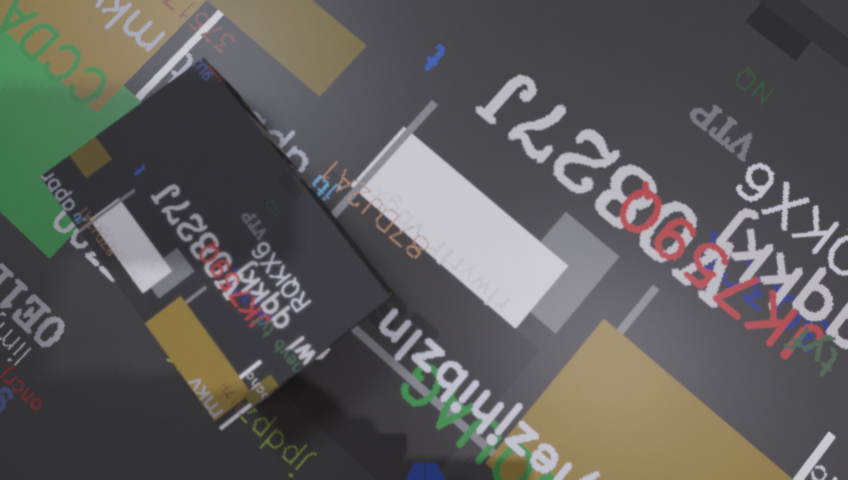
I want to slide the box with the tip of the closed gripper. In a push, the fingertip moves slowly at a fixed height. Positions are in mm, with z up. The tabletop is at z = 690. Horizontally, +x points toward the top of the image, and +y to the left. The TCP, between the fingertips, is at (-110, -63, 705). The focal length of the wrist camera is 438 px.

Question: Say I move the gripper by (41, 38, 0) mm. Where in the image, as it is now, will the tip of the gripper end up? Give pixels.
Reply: (278, 302)

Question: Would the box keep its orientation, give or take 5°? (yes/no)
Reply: yes

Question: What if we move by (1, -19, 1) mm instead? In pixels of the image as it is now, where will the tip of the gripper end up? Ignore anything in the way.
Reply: (502, 464)

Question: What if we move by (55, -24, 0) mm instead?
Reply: (518, 247)
